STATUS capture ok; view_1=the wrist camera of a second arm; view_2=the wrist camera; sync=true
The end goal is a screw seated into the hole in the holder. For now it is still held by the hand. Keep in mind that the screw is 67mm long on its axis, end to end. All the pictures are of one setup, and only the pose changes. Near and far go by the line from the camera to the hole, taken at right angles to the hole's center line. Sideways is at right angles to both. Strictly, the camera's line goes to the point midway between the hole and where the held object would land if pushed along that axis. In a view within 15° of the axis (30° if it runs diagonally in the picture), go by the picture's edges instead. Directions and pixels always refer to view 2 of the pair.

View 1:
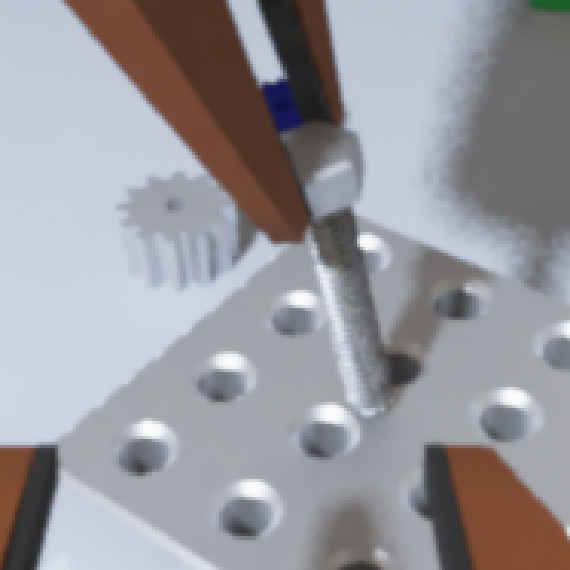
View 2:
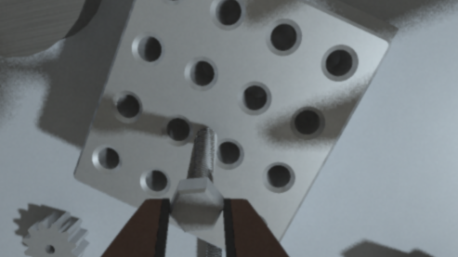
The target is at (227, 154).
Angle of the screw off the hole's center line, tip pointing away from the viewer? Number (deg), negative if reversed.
-4
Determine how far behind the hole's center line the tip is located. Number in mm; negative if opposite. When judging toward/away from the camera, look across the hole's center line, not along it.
-3.1
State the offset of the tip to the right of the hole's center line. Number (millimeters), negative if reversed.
-12.2
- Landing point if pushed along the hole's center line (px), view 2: (206, 136)

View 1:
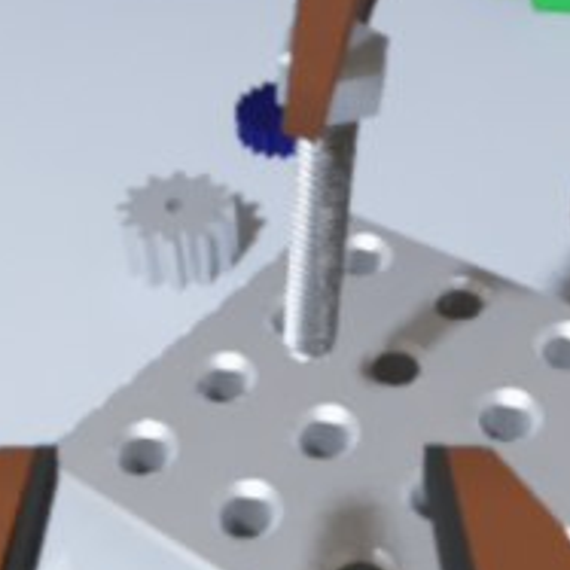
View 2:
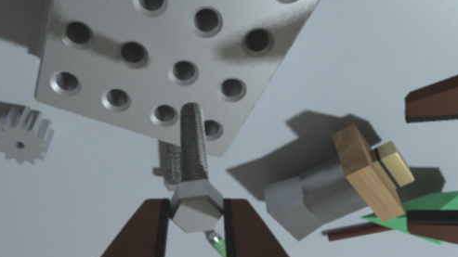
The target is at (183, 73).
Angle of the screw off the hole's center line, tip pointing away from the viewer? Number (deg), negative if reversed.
7
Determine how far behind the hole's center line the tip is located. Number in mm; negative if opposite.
0.2
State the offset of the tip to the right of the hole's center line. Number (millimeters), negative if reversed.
4.4
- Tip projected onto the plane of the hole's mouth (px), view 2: (192, 74)

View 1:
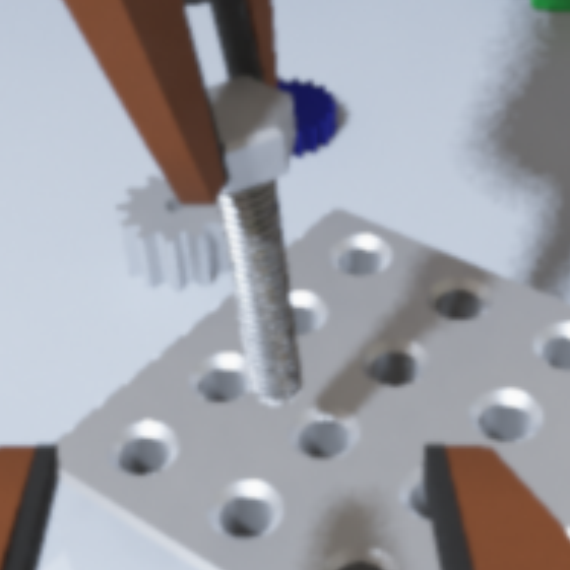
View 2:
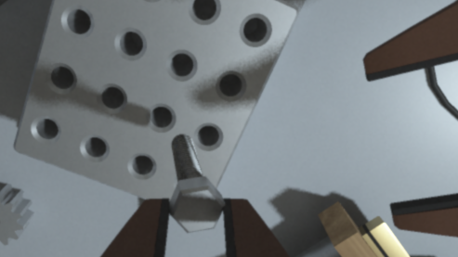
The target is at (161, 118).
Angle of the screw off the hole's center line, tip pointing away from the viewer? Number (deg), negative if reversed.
2
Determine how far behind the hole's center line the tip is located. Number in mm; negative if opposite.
2.5
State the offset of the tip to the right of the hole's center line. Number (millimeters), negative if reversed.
12.2
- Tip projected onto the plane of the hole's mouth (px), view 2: (184, 128)

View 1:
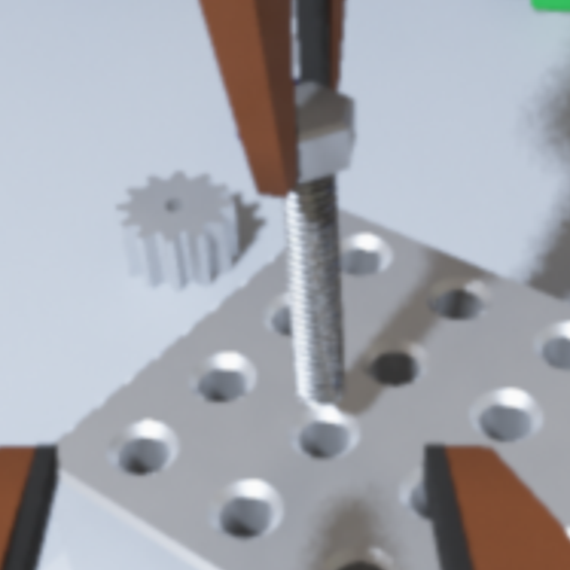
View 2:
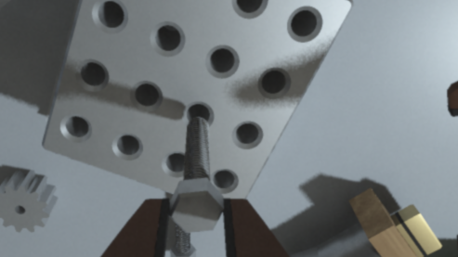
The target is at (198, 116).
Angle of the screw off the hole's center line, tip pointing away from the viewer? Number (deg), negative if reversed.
0
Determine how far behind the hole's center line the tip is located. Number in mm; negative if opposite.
0.0
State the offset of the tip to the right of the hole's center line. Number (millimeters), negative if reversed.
0.0
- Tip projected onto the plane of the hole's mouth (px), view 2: (198, 116)

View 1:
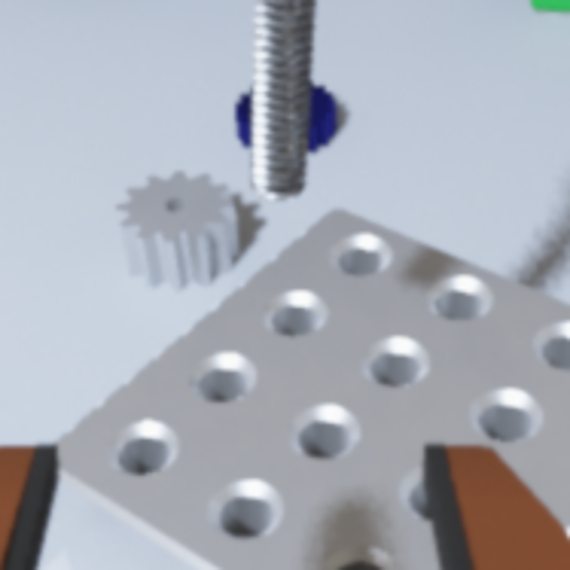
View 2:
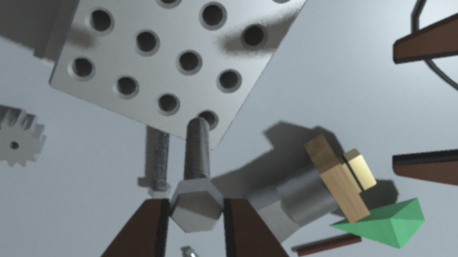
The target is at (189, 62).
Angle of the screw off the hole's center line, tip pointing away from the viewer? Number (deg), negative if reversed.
6
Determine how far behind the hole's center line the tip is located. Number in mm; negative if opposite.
5.6
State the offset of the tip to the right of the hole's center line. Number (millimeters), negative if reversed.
-1.5
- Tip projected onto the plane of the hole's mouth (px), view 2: (188, 72)
